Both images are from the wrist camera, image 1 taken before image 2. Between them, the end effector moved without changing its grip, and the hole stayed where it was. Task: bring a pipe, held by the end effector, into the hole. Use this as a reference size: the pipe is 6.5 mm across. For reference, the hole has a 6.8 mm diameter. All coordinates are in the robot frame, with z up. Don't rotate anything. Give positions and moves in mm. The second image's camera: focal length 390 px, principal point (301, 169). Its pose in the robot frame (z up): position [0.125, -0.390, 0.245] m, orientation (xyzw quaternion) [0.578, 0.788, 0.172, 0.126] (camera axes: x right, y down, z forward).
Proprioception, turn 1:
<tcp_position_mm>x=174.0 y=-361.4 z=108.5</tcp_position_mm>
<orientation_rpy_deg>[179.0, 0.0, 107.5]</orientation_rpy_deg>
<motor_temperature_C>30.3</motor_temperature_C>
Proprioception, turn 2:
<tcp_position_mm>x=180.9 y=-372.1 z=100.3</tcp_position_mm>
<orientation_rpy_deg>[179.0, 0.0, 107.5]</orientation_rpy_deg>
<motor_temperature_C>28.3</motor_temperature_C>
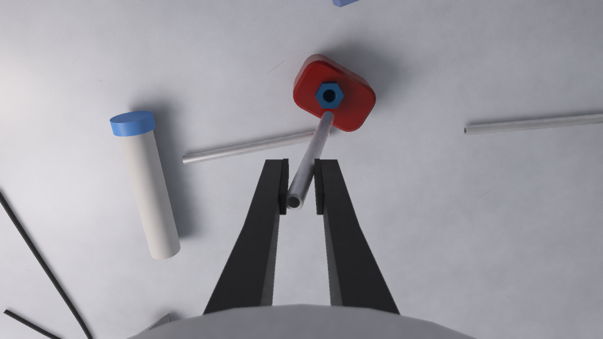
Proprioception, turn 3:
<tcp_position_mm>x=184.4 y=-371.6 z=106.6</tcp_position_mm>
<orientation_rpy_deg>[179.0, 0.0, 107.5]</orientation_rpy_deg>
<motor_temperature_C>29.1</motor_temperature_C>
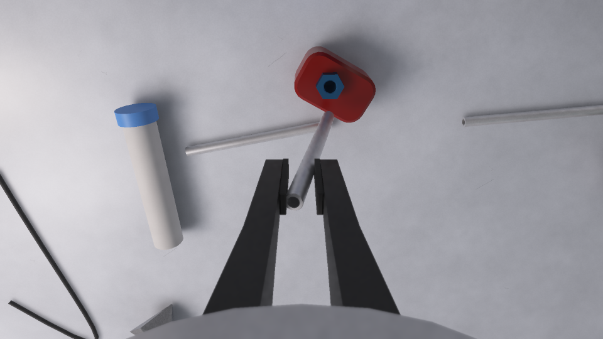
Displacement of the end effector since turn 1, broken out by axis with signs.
x=10.4 y=-10.2 z=-1.9
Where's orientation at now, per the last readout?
[179.0, 0.0, 107.5]
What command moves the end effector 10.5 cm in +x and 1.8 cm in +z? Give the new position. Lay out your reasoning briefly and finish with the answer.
Now at x=184.4 y=-371.6 z=106.6
Move by x=105.0 y=0.0 z=18.0
x: 184.4 + 105.0 = 289.4
y: -371.6 + 0.0 = -371.6
z: 106.6 + 18.0 = 124.6
Answer: x=289.4 y=-371.6 z=124.6
